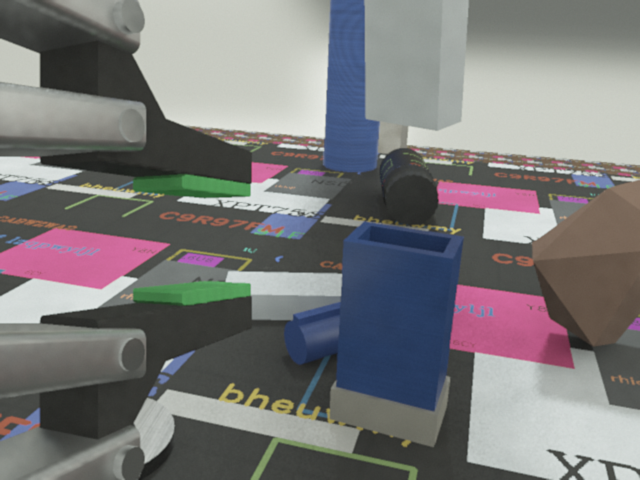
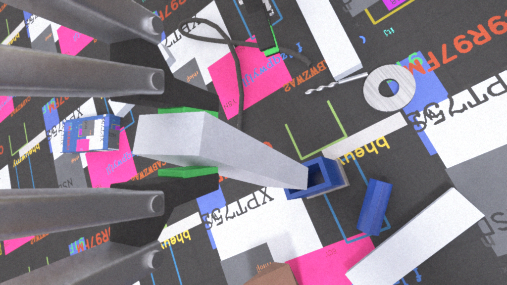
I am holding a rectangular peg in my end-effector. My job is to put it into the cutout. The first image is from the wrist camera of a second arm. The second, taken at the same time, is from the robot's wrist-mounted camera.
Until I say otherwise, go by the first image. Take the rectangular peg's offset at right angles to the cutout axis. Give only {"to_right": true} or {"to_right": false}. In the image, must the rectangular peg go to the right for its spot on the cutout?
{"to_right": true}

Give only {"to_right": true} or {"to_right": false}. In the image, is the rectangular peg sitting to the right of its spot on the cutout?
{"to_right": false}

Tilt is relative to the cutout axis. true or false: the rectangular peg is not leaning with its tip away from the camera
false

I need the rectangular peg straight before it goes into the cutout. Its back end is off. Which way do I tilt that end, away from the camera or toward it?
Away from the camera.

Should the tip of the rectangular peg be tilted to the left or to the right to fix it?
The tip should be tilted to the left.
